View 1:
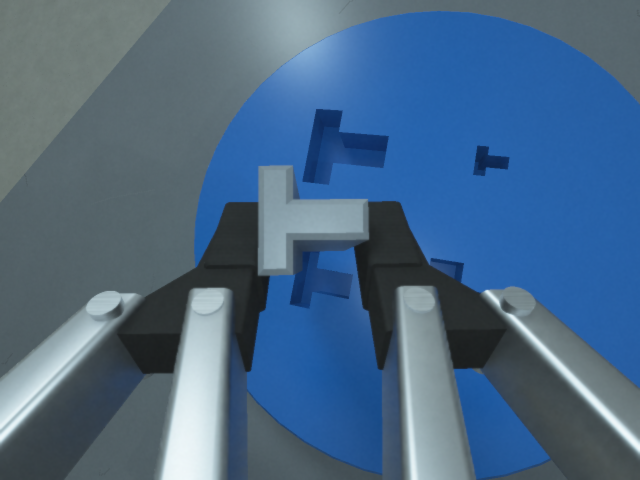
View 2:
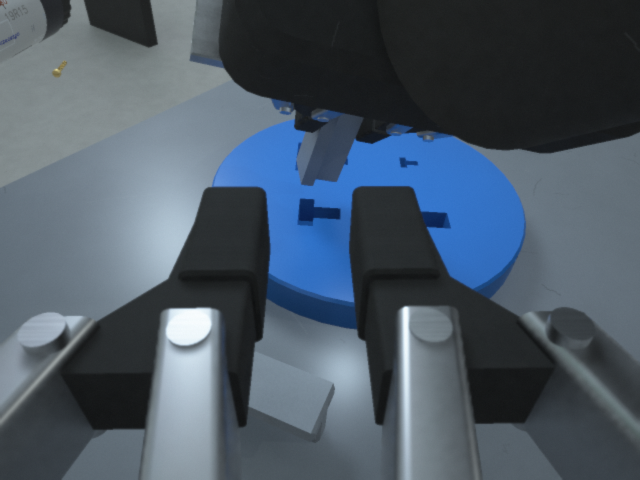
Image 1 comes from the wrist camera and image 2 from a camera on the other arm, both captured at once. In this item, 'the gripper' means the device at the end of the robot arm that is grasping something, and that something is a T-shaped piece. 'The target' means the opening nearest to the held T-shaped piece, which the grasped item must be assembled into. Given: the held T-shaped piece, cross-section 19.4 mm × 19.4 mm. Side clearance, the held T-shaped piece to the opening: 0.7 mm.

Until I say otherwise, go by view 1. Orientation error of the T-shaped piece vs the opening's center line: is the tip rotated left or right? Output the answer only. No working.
left
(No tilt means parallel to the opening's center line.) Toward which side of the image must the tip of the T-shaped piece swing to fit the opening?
Right
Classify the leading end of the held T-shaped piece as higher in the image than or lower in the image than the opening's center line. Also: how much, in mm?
higher, 13 mm
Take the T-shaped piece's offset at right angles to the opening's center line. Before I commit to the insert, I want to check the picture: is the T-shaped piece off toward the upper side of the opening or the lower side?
It's off toward the upper side in the picture.
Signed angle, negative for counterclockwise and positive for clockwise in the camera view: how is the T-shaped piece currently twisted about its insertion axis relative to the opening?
-11°
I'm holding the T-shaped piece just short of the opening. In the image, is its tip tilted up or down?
Up
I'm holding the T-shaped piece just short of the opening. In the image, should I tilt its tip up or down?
Down
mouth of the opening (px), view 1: (322, 281)
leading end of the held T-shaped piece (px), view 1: (313, 240)
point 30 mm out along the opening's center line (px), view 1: (298, 280)
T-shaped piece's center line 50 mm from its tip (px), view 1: (313, 219)
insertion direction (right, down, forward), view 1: [0.22, 0.13, 0.97]
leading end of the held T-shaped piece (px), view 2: (316, 176)
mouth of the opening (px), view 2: (319, 212)
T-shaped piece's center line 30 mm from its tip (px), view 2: (336, 125)
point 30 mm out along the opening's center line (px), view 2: (323, 161)
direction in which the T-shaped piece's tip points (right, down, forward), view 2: [-0.30, 0.69, 0.66]
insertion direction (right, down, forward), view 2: [-0.05, 0.73, 0.68]
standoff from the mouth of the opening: 12 mm
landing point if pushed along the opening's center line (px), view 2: (315, 196)
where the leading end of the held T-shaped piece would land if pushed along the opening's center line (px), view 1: (322, 244)
